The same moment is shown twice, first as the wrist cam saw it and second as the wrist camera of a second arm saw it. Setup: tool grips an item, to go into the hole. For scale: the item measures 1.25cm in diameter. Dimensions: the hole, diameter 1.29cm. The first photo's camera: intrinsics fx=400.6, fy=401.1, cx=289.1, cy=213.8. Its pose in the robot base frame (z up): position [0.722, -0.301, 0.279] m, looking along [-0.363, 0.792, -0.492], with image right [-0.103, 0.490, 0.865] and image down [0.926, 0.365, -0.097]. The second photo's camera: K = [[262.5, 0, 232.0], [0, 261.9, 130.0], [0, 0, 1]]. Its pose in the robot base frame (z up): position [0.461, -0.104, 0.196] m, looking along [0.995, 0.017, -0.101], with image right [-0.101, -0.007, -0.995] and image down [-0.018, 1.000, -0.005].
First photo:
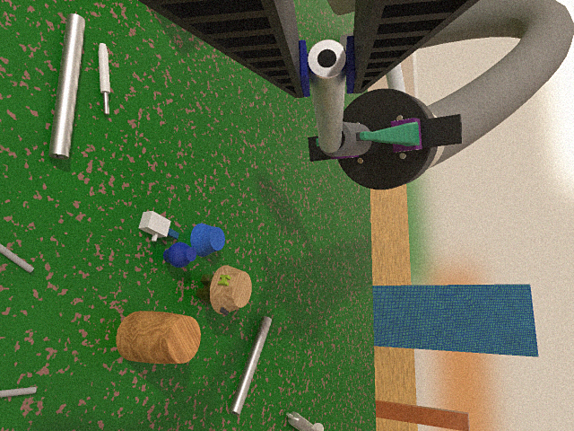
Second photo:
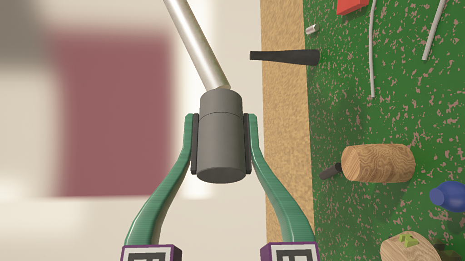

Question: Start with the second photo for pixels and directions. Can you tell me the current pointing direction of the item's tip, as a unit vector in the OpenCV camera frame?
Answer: [0.42, 0.87, -0.26]
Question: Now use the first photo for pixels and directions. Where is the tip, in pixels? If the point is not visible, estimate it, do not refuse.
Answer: (330, 142)
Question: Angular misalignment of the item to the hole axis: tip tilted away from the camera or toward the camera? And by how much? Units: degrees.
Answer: Away, 23°
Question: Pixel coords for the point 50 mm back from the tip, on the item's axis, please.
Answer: (329, 115)
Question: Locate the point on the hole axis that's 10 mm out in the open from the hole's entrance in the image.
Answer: (327, 138)
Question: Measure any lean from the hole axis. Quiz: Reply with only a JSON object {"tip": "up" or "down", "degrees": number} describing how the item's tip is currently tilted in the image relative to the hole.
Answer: {"tip": "down", "degrees": 14}
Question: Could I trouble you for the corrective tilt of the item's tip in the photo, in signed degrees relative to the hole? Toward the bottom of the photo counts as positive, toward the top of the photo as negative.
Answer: -14°
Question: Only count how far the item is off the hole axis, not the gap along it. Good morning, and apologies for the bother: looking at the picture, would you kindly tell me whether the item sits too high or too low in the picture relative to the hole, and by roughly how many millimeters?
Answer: Too low, by 1.8 mm
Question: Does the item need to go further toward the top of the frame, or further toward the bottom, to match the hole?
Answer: Further toward the top
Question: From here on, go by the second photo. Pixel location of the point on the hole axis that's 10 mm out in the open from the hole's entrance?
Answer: (221, 85)
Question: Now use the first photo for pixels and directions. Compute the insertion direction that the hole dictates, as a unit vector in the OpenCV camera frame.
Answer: [0.50, -0.15, 0.86]
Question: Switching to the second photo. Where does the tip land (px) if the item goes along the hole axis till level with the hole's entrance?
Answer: (220, 103)
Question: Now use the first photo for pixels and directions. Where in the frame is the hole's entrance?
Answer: (334, 139)
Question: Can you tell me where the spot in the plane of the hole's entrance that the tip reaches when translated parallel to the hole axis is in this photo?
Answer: (335, 142)
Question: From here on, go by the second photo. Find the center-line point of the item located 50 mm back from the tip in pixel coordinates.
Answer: (183, 18)
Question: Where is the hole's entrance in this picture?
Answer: (221, 101)
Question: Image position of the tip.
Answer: (220, 91)
